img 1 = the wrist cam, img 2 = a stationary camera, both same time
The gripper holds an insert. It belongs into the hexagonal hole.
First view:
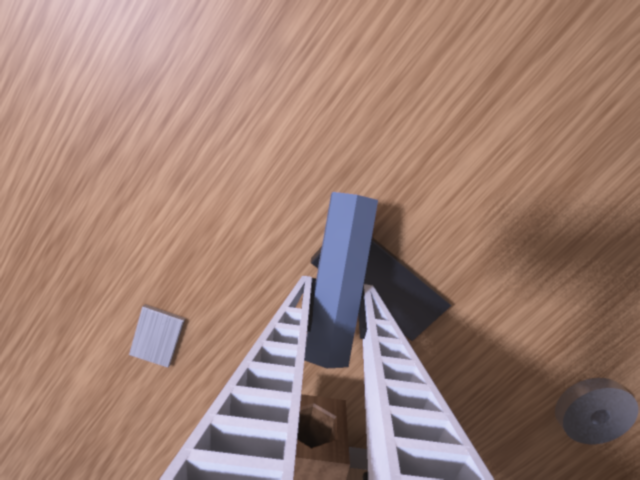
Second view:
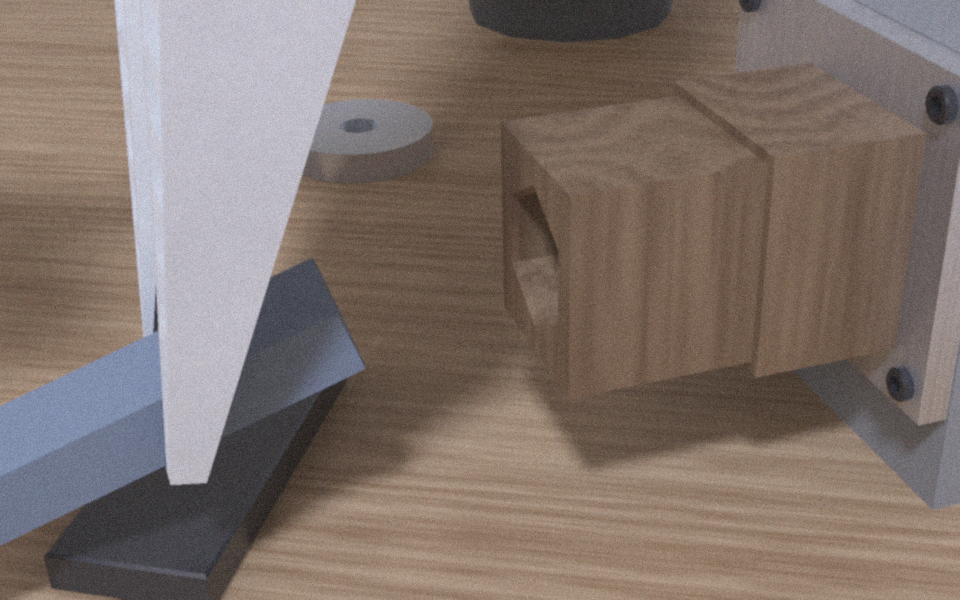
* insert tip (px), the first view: (325, 359)
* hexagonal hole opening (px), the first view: (312, 424)
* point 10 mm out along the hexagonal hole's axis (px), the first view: (315, 408)
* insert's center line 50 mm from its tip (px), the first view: (344, 249)
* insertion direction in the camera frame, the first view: [-0.16, 0.92, 0.35]
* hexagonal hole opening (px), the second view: (533, 257)
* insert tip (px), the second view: (339, 312)
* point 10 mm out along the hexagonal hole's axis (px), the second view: (477, 266)
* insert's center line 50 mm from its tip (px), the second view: (60, 446)
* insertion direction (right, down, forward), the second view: [0.95, -0.17, 0.26]
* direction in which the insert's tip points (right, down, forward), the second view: [0.90, -0.43, 0.07]
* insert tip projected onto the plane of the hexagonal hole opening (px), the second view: (533, 278)
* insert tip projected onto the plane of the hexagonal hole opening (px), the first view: (313, 417)
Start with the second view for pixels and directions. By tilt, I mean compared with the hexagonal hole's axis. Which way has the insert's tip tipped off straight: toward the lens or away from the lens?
Toward the lens, by 10°.
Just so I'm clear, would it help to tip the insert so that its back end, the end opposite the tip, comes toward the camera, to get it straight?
Yes
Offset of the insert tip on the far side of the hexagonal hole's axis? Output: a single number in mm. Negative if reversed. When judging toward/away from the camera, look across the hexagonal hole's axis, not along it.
+2.5
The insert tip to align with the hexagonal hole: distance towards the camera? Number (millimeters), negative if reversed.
+2.5
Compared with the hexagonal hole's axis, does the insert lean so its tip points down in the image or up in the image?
up
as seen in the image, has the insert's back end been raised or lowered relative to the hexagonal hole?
it's been lowered.
